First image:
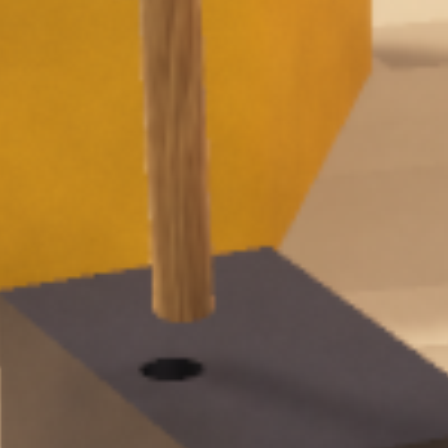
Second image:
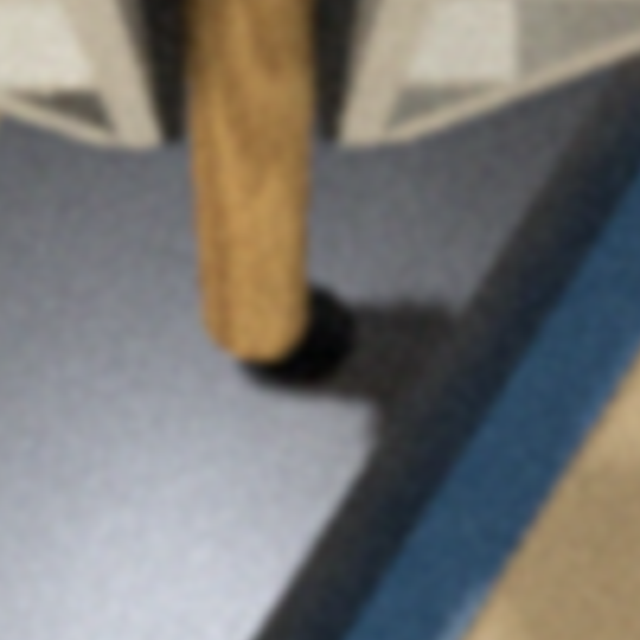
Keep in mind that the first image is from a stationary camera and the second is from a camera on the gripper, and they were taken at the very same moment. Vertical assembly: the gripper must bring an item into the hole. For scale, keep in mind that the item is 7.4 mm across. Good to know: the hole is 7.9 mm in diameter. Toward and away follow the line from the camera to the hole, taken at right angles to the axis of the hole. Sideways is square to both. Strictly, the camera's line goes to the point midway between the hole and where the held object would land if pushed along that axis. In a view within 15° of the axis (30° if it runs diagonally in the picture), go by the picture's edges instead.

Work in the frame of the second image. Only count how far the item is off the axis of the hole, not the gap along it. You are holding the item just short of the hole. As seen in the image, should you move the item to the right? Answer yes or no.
Yes

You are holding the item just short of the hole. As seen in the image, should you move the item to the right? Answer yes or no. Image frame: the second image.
Yes

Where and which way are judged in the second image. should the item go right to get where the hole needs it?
yes

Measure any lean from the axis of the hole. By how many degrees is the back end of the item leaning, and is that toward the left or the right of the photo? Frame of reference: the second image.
8°, toward the right.
